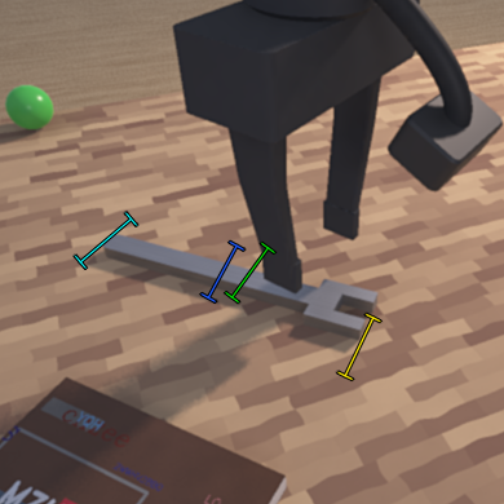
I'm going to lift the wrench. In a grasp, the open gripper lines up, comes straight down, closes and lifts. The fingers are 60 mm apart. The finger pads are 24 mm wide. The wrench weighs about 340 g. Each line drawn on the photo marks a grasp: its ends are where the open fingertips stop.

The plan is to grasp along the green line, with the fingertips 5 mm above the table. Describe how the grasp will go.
It's held firmly, and lifts cleanly.
